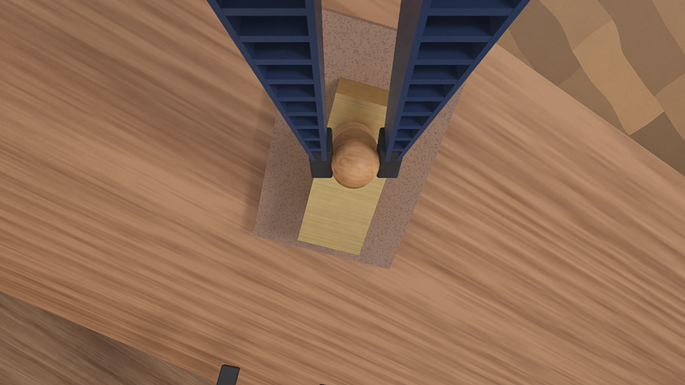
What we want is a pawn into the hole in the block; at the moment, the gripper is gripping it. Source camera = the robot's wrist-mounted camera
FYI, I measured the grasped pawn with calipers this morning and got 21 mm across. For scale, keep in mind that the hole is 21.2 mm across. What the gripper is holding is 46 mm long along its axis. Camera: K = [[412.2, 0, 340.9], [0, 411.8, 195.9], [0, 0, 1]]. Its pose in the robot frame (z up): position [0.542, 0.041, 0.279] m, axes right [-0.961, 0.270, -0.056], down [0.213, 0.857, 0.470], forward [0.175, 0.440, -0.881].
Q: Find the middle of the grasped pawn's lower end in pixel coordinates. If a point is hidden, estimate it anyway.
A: [352, 144]

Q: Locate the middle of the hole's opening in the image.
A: [353, 169]

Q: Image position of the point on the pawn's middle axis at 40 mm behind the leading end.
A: [355, 165]

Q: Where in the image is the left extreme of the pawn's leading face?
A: [331, 143]

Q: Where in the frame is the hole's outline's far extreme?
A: [351, 188]

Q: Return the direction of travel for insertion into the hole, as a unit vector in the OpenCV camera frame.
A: [0.06, -0.47, 0.88]

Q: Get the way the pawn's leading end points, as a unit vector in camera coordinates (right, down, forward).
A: [0.00, -0.32, 0.95]

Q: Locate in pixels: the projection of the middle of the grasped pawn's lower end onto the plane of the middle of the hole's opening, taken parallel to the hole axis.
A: [353, 143]

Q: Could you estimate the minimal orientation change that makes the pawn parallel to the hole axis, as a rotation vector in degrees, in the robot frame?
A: [-8, 6, 0]

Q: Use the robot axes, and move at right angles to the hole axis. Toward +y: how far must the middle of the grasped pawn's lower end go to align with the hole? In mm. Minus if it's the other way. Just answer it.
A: 13

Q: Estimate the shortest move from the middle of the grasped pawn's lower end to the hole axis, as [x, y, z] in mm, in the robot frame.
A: [3.4, 13.3, 0.0]

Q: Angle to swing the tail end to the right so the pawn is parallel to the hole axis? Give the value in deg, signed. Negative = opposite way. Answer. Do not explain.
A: -3

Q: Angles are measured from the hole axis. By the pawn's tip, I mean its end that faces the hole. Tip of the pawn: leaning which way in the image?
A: Left

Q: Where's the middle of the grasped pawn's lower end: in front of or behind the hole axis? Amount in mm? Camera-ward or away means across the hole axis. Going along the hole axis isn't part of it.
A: In front, 14 mm

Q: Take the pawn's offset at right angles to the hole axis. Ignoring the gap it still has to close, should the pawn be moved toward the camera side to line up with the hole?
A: No

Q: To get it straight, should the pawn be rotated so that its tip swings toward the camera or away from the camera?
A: Toward the camera

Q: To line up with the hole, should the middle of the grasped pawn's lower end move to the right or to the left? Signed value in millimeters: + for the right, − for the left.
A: 1

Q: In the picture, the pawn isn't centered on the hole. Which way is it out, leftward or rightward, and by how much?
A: Leftward, 1 mm

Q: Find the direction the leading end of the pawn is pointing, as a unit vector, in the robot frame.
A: [0.10, 0.14, -0.98]
